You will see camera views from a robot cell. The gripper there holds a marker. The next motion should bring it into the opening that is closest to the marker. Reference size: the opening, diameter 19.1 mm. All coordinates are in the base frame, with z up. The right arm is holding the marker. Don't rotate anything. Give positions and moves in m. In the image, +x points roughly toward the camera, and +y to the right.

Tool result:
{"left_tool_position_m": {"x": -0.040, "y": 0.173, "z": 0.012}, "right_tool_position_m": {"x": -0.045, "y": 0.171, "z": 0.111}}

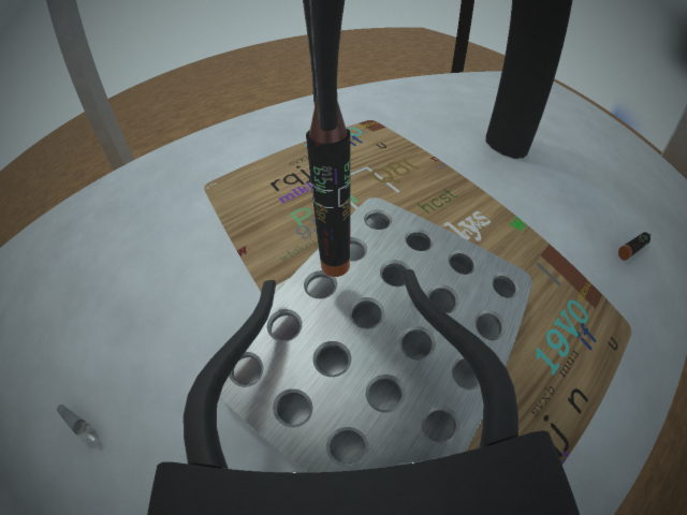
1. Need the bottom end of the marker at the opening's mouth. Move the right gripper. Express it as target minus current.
{"x": -0.004, "y": -0.011, "z": -0.026}
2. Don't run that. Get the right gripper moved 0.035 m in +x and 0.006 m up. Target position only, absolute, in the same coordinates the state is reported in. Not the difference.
{"x": -0.010, "y": 0.171, "z": 0.117}
